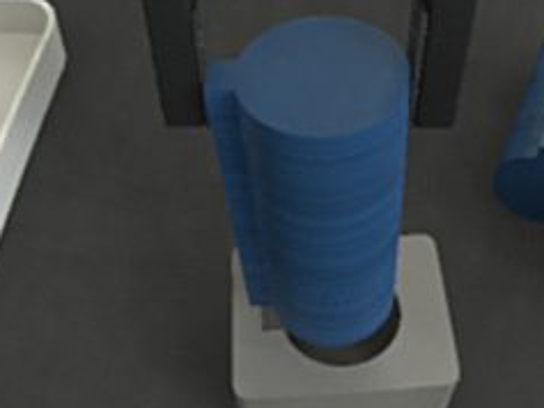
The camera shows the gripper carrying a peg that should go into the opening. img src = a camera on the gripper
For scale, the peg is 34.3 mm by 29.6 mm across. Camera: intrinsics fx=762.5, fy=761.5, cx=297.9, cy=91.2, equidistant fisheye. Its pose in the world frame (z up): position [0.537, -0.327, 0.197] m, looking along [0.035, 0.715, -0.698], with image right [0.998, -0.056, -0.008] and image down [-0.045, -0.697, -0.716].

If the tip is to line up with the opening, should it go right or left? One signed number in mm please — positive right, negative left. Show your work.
Tip at (332, 291), opening at (341, 312)
Gap along the axis ≈ 8.5 mm
Pushed straight in, it lands at (331, 308)
Its miss has a component of 9.9 px left
Scale that way ≈ 4.05 px/mm
Offset = 9.9 / 4.05 = 2.4 mm
Final answer: 2.4
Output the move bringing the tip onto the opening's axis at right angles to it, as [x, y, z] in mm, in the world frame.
[2.3, -1.3, 0.0]
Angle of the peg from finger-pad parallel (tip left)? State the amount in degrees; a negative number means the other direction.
-3
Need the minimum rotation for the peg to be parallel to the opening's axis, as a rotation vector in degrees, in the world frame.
[0, 3, 0]
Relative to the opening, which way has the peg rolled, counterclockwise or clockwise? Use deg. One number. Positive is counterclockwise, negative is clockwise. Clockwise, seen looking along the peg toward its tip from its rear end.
-4
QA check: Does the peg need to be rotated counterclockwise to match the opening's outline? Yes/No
Yes
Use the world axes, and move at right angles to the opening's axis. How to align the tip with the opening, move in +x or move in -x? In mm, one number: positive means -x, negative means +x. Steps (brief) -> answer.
Move right ≈ 2.4 mm, along [0.99, -0.14, 0.00]
Move away from the camera ≈ -1.0 mm, along [0.14, 0.99, 0.00]
x: 2.4 × 0.99 + -1.0 × 0.14 = 2.2 mm
Final answer: -2.2
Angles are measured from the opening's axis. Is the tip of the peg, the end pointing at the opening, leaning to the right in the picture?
Yes
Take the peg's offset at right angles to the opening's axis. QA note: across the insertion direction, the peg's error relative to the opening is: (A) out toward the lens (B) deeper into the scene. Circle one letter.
B
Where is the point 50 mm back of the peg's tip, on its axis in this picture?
(325, 155)
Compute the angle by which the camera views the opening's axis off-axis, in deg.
29°
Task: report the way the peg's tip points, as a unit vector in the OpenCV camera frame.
[0.06, 0.71, 0.70]
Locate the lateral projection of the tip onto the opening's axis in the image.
(342, 295)
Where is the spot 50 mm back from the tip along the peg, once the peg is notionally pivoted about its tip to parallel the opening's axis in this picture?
(339, 154)
